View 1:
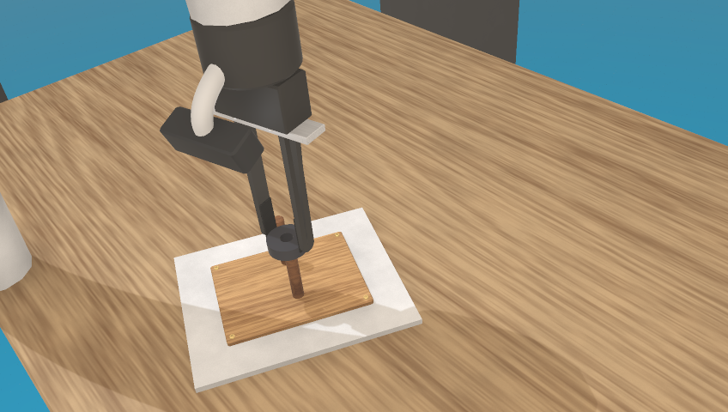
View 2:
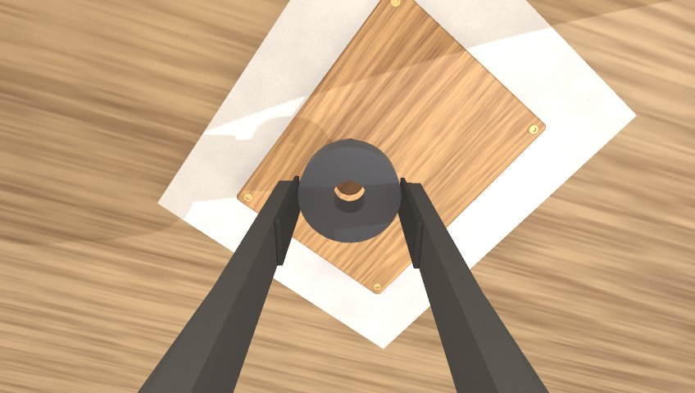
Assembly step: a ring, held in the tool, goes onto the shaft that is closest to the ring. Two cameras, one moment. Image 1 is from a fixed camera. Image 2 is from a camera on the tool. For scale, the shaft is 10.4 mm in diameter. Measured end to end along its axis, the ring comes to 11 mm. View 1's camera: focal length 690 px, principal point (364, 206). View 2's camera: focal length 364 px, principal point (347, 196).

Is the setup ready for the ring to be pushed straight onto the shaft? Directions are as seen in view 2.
Yes. It's lined up and straight, so push it straight on.
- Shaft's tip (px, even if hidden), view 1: (289, 250)
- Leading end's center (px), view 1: (288, 247)
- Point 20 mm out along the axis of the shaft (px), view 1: (286, 232)
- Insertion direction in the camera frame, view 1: [0.08, 0.78, 0.62]
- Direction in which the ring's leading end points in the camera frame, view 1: [0.08, 0.78, 0.62]
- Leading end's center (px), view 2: (349, 186)
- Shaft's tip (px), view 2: (349, 183)
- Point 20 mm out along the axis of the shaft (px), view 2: (349, 204)
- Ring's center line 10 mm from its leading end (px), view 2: (349, 196)
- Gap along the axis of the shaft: 4 mm
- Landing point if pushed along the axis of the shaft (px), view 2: (349, 182)
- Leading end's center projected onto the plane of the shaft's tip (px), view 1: (289, 251)
